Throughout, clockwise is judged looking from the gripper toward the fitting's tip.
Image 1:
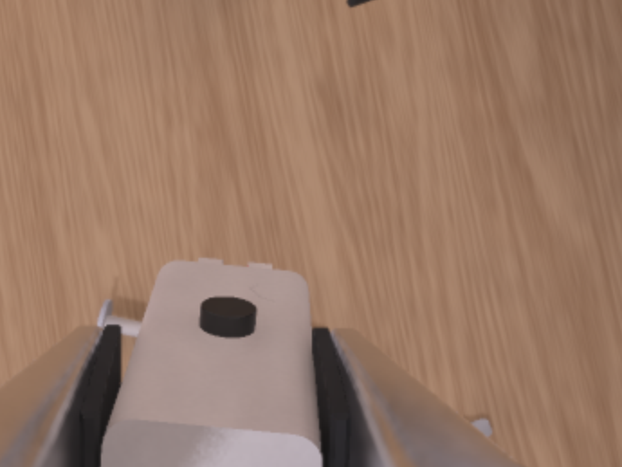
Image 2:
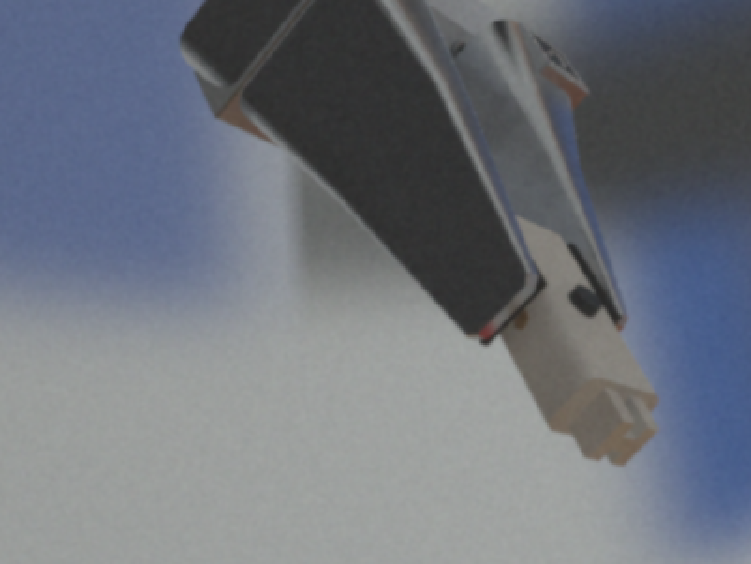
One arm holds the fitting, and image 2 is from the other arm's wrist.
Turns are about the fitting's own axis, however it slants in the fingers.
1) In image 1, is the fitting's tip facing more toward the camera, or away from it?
away
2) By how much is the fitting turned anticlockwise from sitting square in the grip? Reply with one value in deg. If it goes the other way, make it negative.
-4.0
